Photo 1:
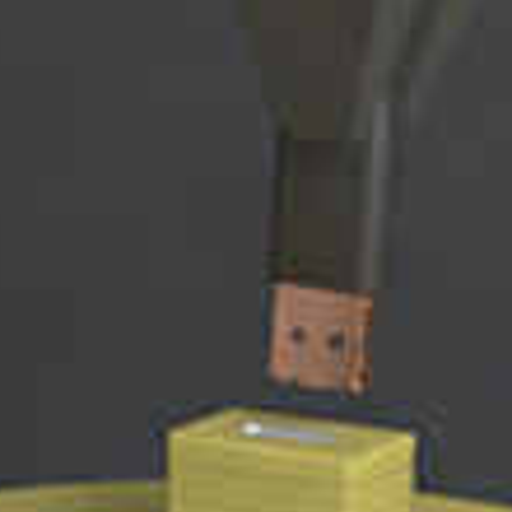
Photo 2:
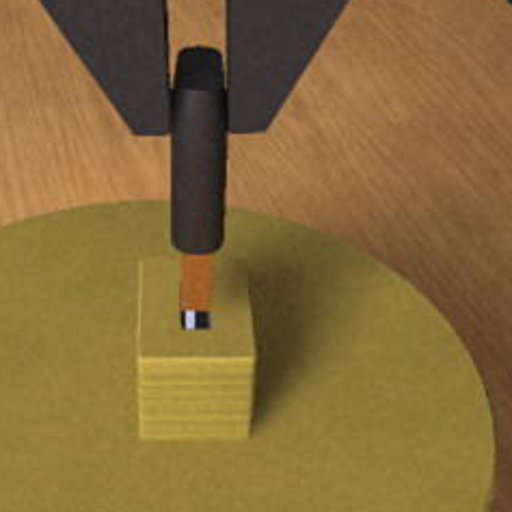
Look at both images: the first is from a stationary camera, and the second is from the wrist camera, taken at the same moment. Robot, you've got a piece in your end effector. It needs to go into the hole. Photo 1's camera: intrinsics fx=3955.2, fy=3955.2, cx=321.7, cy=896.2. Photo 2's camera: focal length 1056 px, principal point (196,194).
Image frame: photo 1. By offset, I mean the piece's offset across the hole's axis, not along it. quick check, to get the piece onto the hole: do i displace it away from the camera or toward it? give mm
away from the camera, 1.8 mm

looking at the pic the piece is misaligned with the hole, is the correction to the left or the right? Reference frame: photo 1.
to the left

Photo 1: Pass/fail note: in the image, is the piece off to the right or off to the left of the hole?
Off to the right

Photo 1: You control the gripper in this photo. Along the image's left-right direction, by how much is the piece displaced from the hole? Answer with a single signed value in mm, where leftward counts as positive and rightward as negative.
-3.4 mm

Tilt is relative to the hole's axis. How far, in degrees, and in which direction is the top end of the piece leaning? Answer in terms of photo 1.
2° to the right

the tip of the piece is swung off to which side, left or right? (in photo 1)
left
